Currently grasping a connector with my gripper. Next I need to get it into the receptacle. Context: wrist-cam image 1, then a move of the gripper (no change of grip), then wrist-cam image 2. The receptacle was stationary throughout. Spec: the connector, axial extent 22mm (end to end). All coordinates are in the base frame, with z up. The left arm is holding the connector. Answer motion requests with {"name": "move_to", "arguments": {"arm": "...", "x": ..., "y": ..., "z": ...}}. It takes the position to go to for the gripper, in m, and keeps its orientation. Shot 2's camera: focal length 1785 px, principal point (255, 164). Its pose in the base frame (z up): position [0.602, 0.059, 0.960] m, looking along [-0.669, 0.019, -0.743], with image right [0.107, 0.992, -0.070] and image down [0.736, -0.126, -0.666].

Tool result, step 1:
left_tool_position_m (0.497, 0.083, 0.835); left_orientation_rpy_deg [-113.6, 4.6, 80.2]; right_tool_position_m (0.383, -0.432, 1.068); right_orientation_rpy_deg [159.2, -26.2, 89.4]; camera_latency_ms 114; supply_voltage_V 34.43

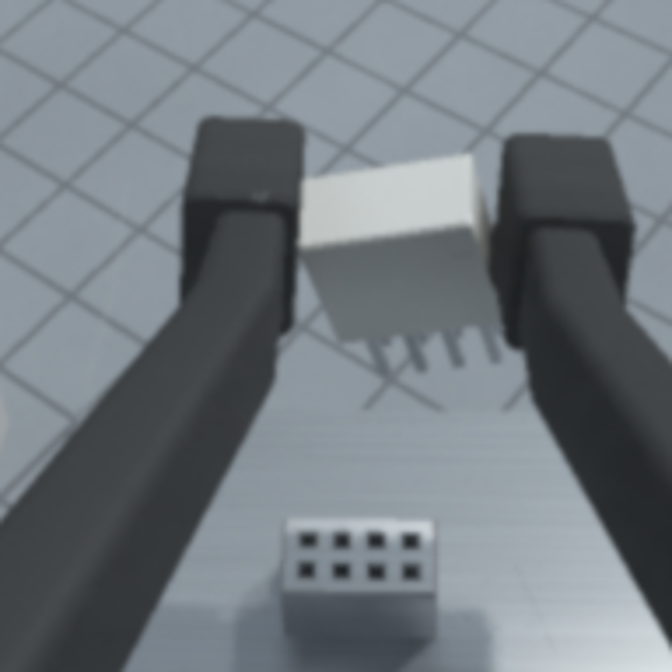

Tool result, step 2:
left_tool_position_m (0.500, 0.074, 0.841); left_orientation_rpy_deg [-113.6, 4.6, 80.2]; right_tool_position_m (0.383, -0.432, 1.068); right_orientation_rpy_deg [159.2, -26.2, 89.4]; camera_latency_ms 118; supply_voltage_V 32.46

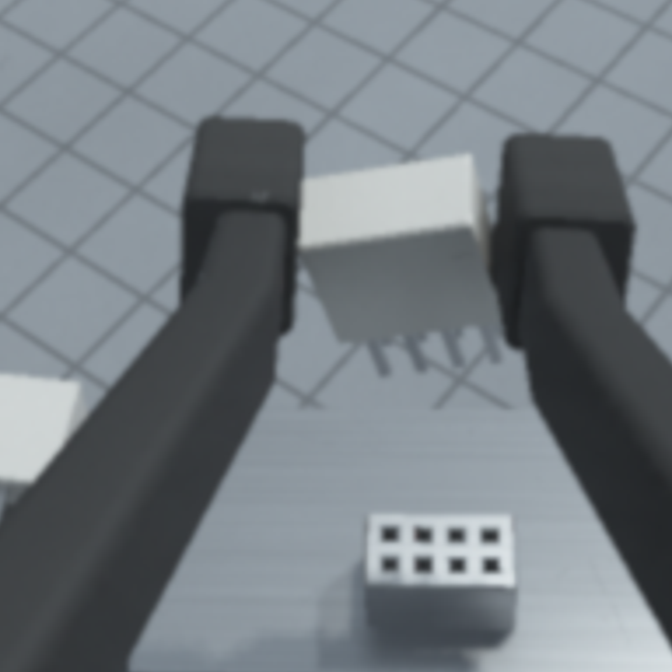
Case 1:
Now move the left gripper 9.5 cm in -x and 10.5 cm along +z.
{"name": "move_to", "arguments": {"arm": "left", "x": 0.405, "y": 0.074, "z": 0.946}}
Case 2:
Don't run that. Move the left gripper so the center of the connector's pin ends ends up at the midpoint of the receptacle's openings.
{"name": "move_to", "arguments": {"arm": "left", "x": 0.504, "y": 0.074, "z": 0.810}}
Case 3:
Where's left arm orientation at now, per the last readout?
[-113.6, 4.6, 80.2]
